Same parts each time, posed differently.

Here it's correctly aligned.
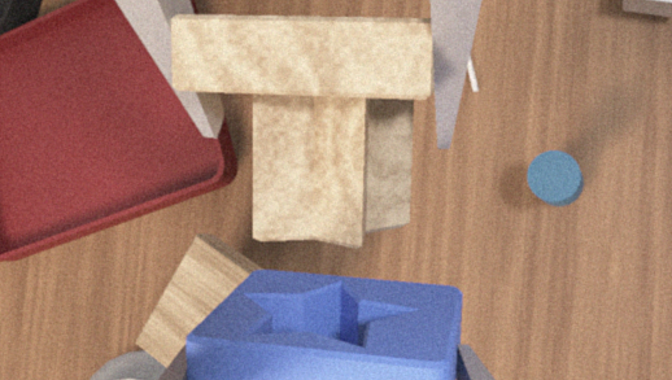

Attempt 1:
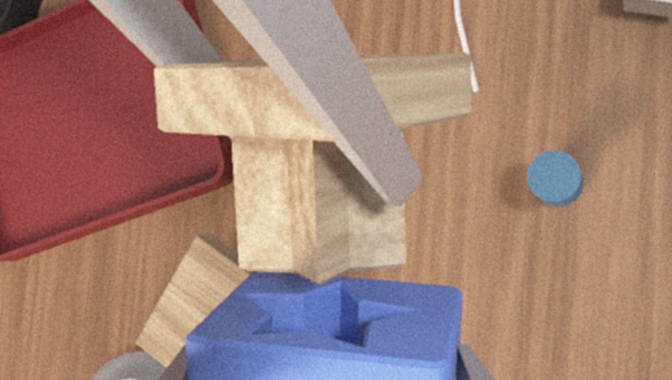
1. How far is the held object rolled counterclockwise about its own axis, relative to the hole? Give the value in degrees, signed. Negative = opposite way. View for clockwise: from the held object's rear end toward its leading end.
-26
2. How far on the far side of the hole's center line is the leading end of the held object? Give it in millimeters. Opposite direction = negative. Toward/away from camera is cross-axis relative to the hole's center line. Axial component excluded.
2.7
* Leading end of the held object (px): (323, 262)

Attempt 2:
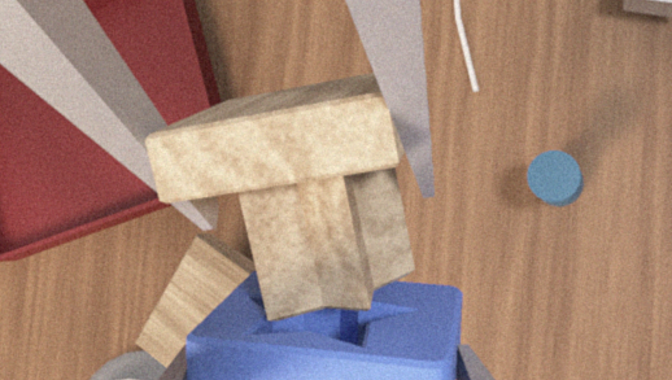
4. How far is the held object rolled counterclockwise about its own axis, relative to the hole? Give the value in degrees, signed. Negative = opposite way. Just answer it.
0
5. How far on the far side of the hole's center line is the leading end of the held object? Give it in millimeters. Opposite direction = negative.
4.0
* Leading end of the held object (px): (334, 292)

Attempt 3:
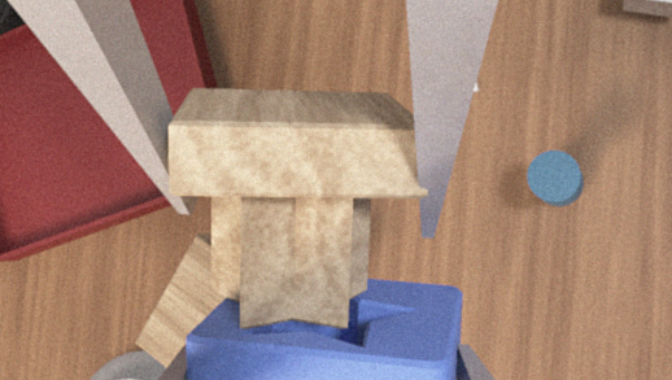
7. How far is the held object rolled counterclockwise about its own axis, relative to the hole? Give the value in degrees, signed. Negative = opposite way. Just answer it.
18
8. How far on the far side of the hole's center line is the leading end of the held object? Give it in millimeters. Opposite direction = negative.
2.7
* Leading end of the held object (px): (290, 303)

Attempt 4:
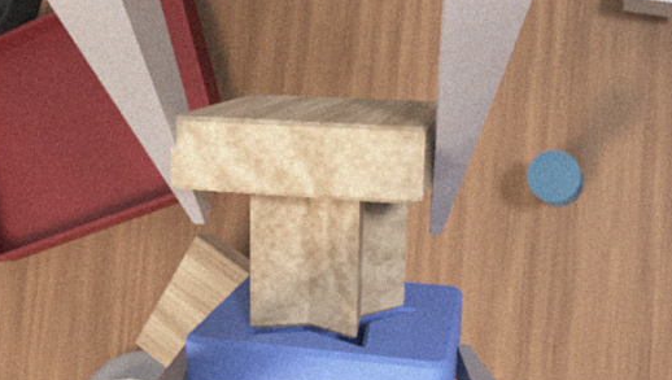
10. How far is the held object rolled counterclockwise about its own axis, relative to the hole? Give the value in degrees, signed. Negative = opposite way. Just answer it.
0
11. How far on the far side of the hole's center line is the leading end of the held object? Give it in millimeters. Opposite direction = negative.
0.2
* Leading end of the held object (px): (319, 310)

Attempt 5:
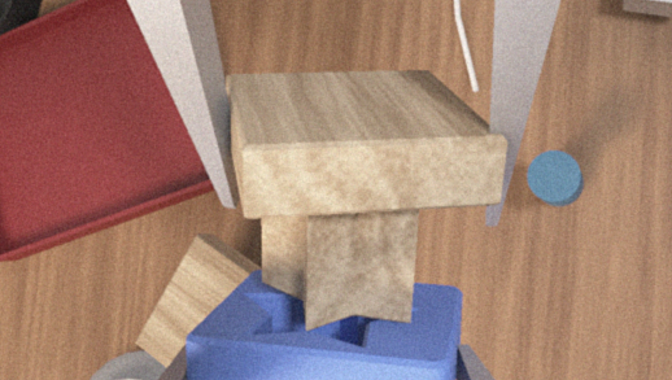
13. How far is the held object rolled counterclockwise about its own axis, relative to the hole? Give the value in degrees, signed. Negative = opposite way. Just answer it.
23
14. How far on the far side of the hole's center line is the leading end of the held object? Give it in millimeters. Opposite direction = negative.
4.0
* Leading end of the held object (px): (344, 293)

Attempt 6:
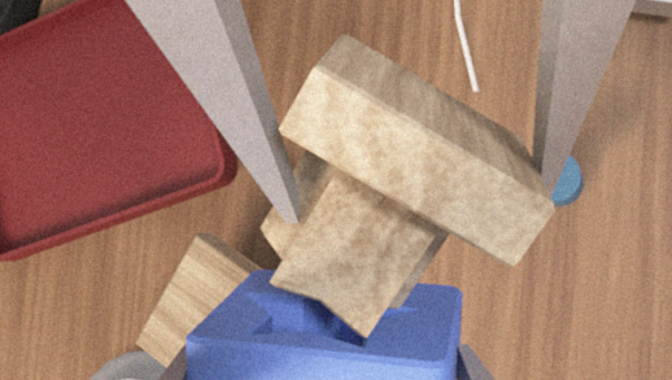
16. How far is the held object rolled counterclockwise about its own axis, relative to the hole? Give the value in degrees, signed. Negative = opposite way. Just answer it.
7
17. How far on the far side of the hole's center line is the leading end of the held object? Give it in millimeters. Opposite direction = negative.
-3.9
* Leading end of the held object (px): (324, 282)

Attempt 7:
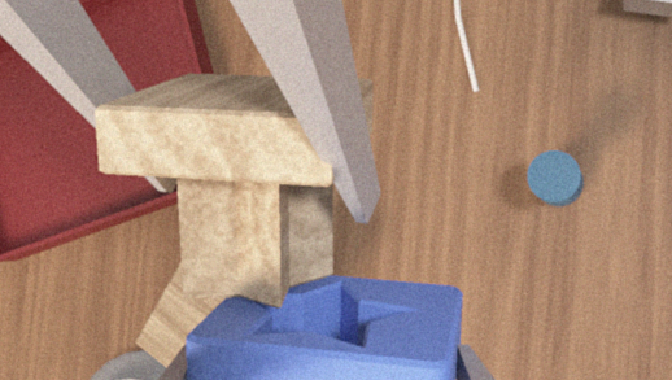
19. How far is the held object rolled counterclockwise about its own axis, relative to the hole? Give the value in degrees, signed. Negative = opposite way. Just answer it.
0
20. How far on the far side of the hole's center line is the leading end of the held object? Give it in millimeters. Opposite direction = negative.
14.1
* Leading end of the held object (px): (252, 280)
